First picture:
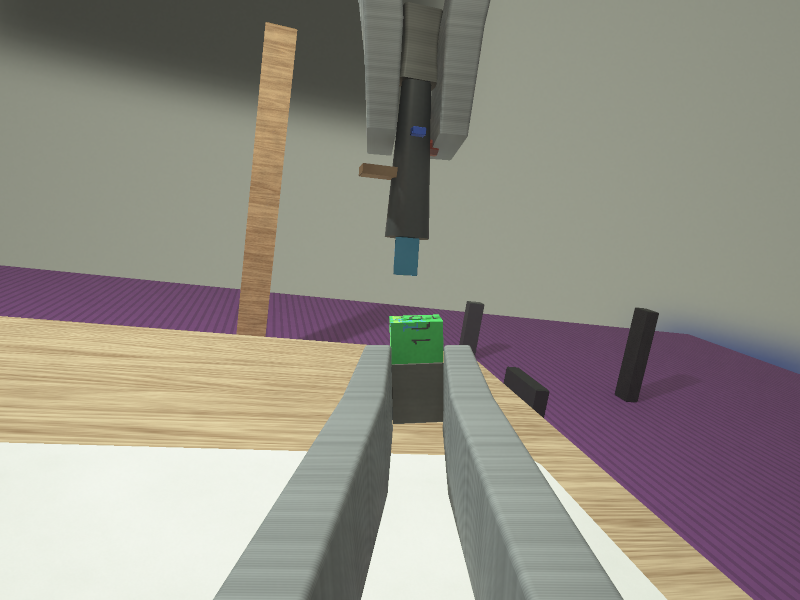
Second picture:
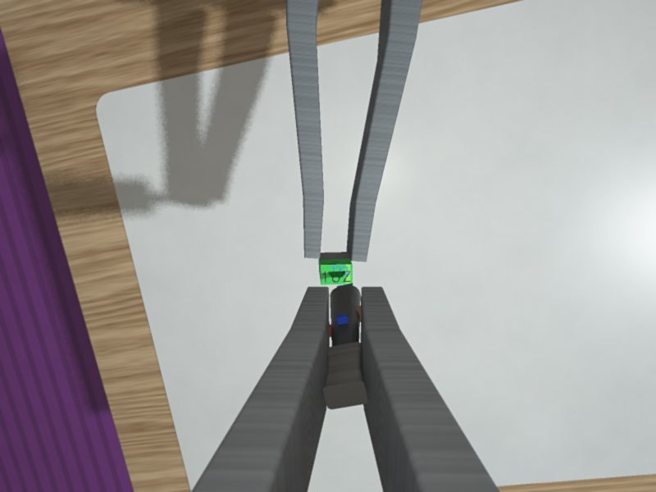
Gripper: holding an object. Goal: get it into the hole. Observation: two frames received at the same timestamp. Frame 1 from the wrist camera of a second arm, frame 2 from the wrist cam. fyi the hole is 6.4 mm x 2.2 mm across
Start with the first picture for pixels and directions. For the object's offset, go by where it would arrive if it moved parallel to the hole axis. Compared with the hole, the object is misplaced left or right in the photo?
Left

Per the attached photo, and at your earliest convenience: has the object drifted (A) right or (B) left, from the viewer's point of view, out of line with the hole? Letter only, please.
B

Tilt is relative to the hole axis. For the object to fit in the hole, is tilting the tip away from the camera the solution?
Yes

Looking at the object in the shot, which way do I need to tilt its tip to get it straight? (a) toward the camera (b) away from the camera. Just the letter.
b

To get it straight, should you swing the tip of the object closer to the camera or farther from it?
farther

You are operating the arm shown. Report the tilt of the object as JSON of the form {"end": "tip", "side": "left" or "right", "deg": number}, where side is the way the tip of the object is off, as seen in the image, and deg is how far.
{"end": "tip", "side": "left", "deg": 5}

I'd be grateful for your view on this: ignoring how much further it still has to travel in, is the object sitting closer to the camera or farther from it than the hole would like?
farther
